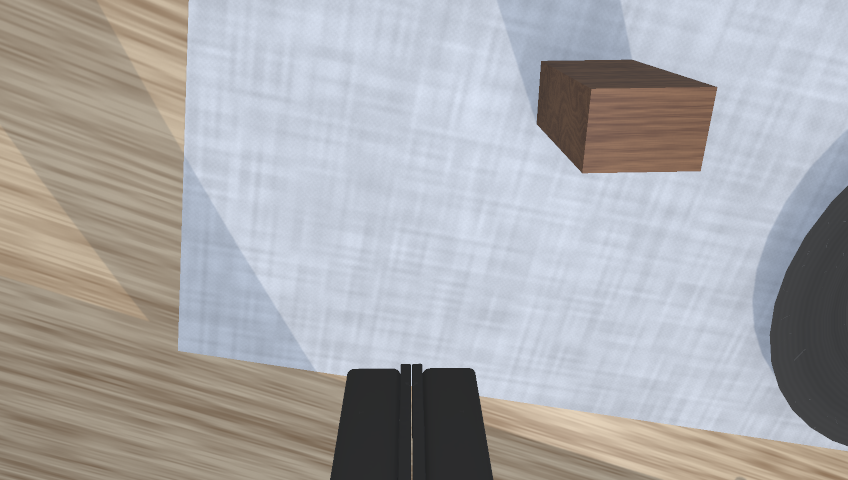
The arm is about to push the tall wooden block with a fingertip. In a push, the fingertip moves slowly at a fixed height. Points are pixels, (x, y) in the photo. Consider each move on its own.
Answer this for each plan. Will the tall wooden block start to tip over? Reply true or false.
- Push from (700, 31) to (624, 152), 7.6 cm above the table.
true
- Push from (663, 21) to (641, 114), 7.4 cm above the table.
true
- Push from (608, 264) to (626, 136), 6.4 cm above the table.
true
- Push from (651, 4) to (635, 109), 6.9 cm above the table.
true
